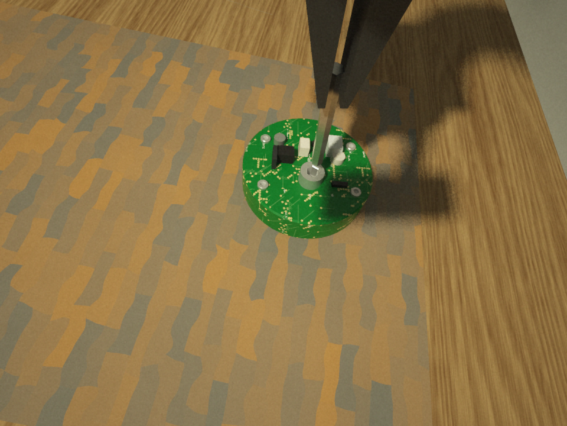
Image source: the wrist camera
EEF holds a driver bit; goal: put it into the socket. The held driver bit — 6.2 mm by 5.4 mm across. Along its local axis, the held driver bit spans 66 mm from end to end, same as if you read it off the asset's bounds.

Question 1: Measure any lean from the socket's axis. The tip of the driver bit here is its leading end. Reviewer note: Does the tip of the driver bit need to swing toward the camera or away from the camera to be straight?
The tip needs to swing 13° toward the camera.

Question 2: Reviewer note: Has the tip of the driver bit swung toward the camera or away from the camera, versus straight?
The tip has swung 13° away from the camera.

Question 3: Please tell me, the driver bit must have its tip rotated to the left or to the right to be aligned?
To the left.

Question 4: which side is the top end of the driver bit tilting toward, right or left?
left

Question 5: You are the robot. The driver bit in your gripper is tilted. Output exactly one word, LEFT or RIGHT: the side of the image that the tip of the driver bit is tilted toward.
RIGHT

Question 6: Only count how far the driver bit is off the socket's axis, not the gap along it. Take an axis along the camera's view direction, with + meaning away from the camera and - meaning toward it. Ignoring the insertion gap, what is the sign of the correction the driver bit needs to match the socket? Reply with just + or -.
+
